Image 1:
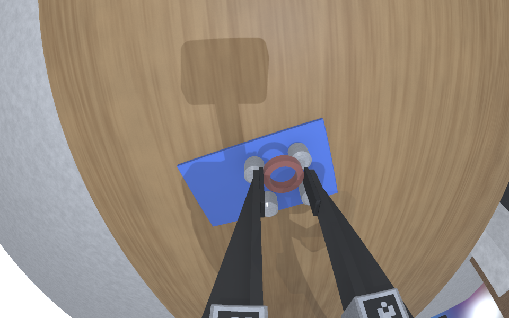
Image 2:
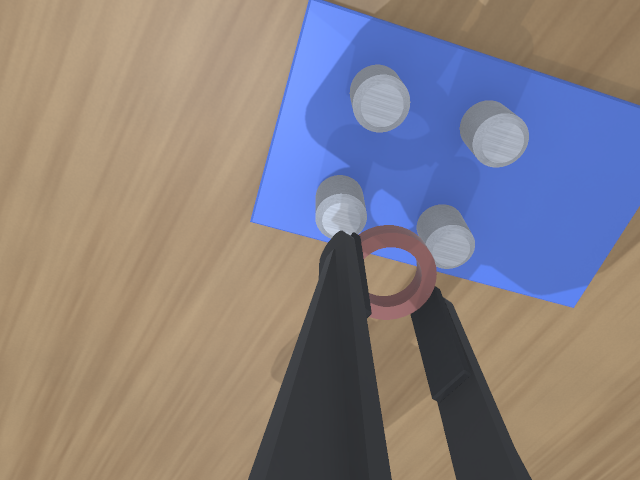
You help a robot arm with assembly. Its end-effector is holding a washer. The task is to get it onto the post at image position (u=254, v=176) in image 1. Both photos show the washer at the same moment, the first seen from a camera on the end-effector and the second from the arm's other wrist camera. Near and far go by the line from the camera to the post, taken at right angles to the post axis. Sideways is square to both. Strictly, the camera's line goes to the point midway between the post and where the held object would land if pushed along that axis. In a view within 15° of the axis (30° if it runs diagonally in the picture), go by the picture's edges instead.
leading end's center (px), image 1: (282, 171)
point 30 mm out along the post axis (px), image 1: (254, 204)
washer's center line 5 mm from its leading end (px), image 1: (283, 176)
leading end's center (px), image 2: (385, 267)
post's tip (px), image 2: (451, 250)
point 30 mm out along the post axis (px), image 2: (478, 310)
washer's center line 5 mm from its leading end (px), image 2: (388, 275)
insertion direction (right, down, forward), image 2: [0.00, -0.47, 0.88]
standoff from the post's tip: 11.8 mm
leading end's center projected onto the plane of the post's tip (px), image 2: (380, 247)
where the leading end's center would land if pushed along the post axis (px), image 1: (280, 162)
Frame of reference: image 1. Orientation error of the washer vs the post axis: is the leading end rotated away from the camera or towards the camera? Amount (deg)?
7 deg towards
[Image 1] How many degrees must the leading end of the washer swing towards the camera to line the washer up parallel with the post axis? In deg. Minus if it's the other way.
-7
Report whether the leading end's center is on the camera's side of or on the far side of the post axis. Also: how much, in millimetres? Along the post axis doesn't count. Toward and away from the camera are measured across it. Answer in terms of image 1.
9.4 mm to the camera's side
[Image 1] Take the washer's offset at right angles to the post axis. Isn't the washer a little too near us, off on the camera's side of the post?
Yes
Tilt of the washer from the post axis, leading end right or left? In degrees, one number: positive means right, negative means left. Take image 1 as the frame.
-2
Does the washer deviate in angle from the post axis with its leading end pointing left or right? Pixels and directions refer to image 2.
left
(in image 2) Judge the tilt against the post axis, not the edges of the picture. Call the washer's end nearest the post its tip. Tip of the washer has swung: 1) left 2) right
1
